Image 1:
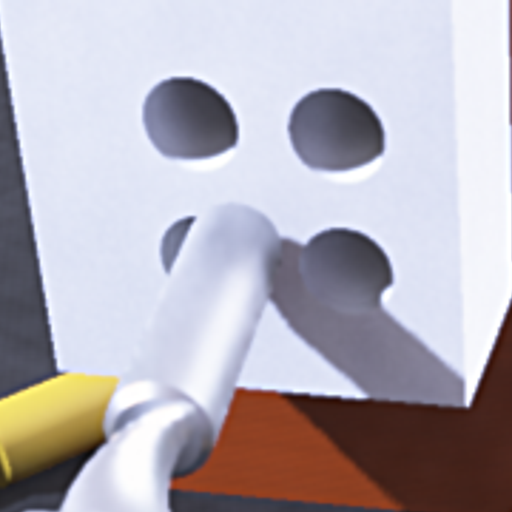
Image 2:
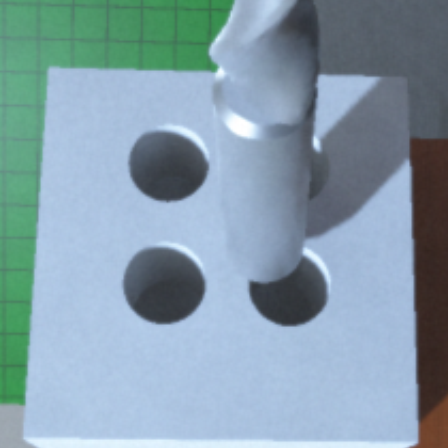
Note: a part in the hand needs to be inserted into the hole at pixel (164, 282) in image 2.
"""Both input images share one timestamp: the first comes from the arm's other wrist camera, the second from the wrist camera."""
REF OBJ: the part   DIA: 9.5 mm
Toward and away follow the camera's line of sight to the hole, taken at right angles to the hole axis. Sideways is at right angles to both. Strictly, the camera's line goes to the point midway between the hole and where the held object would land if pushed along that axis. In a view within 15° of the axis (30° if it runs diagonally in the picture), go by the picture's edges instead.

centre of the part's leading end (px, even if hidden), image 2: [264, 246]
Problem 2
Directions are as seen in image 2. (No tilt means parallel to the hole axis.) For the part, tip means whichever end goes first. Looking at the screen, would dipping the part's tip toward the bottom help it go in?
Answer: No
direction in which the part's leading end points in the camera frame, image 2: [-0.01, 0.43, 0.90]
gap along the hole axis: 2 mm
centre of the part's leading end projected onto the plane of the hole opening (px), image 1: [242, 234]
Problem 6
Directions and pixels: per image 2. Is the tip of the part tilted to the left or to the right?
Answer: The tip is tilted to the right.
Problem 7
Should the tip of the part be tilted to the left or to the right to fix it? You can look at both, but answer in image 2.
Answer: The tip should be tilted to the left.
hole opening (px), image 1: [190, 123]
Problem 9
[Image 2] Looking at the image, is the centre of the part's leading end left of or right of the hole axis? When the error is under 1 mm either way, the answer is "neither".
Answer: right
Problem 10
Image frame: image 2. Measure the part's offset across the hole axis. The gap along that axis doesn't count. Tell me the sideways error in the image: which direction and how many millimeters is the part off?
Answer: Right, 12 mm
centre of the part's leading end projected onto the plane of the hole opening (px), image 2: [263, 250]
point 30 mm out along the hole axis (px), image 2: [157, 220]
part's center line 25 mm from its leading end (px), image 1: [192, 352]
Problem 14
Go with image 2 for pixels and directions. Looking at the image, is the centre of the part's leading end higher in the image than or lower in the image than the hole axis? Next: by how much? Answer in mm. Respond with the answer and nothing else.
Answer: higher, 4 mm
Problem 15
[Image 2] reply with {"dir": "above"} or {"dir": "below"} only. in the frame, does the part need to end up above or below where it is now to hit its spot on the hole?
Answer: {"dir": "below"}
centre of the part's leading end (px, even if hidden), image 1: [237, 242]
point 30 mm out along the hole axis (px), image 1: [88, 260]
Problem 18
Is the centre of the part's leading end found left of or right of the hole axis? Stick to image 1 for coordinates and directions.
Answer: right
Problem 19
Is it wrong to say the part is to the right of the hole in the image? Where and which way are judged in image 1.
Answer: No
